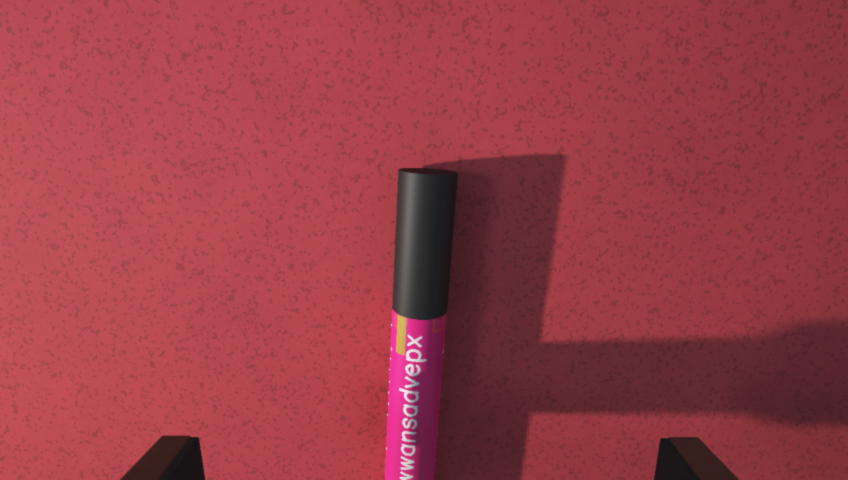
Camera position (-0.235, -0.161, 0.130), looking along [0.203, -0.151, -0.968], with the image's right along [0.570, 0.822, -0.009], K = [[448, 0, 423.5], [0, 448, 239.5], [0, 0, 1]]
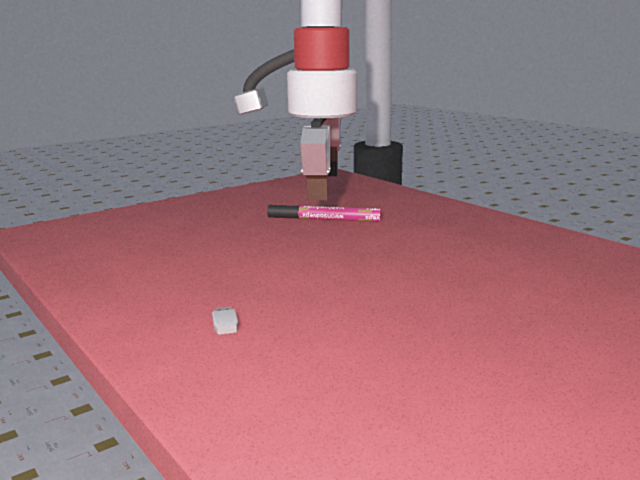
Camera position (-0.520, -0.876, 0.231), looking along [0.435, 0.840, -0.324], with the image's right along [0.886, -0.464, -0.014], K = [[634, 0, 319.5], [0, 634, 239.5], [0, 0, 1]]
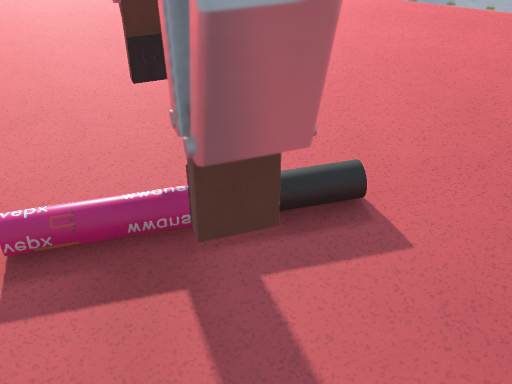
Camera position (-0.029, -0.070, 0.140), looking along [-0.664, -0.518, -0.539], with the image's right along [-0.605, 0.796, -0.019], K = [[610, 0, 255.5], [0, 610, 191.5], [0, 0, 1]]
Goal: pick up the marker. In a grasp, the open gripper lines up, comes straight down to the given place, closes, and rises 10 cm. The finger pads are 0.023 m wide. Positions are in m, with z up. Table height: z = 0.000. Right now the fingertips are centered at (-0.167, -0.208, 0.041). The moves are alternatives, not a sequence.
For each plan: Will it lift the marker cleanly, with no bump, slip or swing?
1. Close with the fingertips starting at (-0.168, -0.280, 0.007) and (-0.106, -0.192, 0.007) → Yes.
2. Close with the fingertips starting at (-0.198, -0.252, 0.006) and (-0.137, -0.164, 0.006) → Yes.
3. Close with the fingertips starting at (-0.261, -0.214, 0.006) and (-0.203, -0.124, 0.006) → Yes.
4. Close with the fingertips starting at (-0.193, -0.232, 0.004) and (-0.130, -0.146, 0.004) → Yes.
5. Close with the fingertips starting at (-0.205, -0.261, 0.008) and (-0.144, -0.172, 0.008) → Yes.
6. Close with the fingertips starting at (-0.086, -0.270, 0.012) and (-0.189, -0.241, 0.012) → No.
